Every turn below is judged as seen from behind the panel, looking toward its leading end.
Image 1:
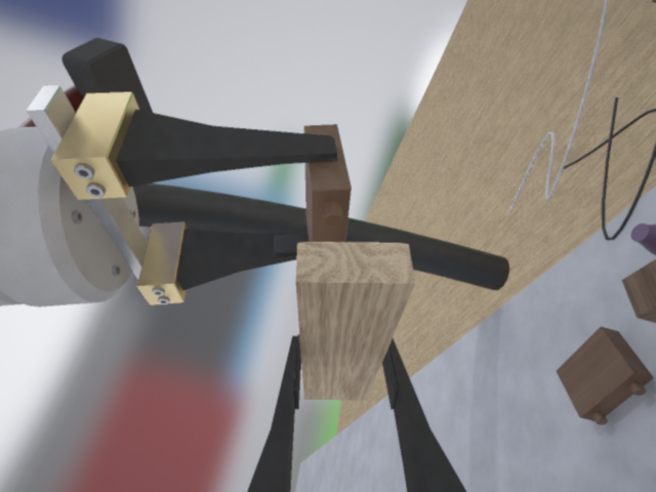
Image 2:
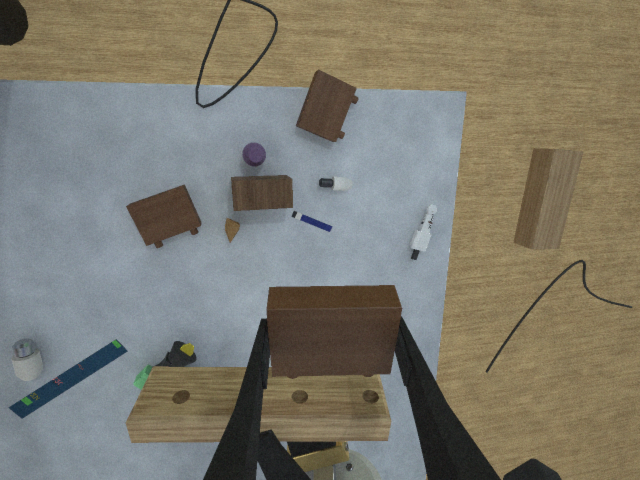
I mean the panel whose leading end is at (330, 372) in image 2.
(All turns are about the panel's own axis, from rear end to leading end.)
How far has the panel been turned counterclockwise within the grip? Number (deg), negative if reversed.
0
